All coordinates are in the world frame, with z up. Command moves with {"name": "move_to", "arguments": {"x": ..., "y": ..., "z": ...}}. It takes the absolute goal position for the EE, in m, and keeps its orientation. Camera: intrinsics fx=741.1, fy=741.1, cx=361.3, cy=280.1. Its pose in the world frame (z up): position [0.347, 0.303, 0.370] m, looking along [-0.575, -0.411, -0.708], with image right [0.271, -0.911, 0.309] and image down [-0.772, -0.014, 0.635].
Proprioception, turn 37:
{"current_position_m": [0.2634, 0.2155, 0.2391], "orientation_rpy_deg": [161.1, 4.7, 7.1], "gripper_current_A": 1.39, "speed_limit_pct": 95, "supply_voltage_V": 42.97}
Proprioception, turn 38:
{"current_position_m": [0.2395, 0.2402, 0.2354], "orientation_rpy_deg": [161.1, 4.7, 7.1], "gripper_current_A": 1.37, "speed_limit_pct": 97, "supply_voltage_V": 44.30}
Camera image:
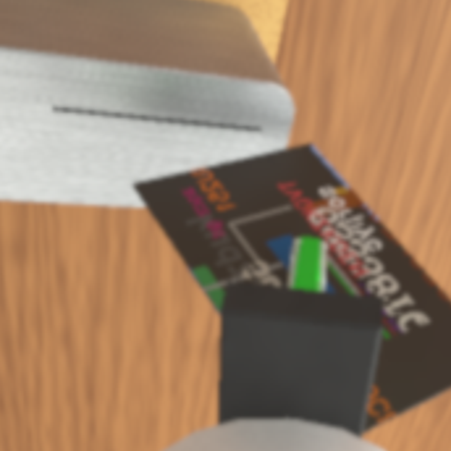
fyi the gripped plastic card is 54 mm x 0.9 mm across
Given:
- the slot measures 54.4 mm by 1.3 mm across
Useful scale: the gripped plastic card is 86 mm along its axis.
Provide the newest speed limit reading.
97%
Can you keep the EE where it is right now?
{"name": "move_to", "arguments": {"x": 0.2395, "y": 0.2402, "z": 0.2354}}
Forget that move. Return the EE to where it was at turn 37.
{"name": "move_to", "arguments": {"x": 0.2634, "y": 0.2155, "z": 0.2391}}
